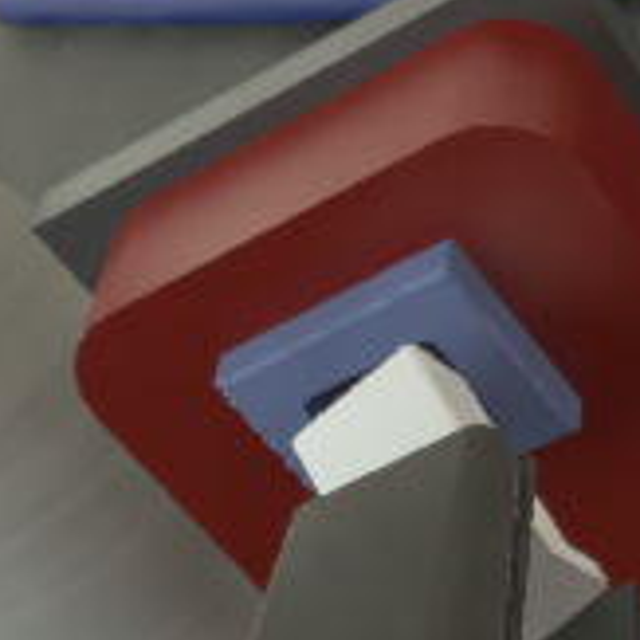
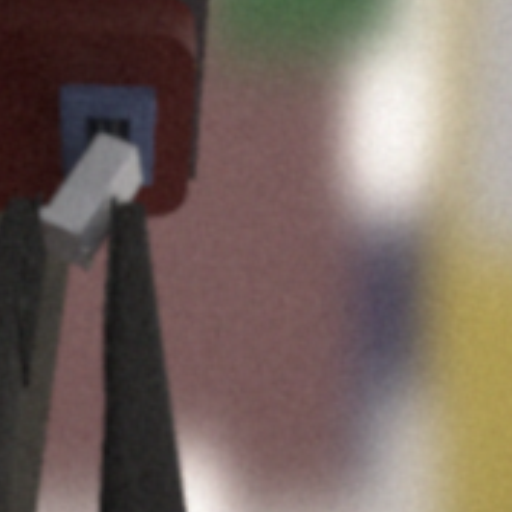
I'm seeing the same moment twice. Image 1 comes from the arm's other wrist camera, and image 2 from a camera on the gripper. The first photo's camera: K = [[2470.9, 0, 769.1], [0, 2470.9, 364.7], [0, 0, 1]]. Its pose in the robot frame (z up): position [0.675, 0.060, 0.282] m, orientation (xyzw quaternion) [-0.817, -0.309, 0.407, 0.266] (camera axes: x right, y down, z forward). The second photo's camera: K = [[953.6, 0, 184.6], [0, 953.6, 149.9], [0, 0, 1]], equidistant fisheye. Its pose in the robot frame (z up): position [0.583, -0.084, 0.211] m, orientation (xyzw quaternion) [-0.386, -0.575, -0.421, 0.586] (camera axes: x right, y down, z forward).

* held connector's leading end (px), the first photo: (377, 408)
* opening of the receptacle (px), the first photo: (397, 410)
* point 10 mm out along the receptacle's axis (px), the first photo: (382, 504)
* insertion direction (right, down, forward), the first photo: [-0.02, -0.60, 0.80]
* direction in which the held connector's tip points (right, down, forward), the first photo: [-0.50, -0.70, 0.52]
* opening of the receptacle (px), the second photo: (107, 143)
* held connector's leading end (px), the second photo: (121, 156)
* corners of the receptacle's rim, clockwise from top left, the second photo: (84, 117), (130, 118), (129, 168), (85, 166)
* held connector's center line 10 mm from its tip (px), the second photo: (91, 200)
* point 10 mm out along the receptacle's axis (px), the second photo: (104, 179)
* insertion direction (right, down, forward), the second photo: [-0.01, -0.61, 0.79]
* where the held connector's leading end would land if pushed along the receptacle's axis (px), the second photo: (121, 146)
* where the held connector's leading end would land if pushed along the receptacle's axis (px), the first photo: (382, 381)
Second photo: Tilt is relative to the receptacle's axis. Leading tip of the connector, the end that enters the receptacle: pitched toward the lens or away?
Toward the lens
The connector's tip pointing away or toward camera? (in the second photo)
toward
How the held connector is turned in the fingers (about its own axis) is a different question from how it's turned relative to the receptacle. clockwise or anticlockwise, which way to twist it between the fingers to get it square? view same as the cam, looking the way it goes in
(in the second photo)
clockwise
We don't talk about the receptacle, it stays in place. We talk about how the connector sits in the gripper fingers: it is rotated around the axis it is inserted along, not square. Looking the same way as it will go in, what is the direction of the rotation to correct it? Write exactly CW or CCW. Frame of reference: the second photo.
CW
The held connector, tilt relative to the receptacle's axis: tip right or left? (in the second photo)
right
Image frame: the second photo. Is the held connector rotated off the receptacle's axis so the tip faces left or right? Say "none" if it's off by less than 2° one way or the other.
right
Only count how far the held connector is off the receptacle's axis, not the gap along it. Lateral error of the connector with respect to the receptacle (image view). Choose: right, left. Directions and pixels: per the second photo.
Right
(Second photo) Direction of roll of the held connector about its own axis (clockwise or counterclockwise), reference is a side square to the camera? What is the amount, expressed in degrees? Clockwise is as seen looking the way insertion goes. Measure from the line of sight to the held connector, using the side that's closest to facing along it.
24° counterclockwise
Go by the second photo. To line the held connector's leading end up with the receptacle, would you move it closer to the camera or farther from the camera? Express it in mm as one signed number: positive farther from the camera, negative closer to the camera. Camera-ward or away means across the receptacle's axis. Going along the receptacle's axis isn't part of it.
-0.4
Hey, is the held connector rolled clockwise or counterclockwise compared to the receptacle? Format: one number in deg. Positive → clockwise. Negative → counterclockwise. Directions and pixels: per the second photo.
-2
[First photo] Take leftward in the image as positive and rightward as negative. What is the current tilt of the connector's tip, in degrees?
32°
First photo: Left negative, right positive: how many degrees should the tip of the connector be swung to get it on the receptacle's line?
32°
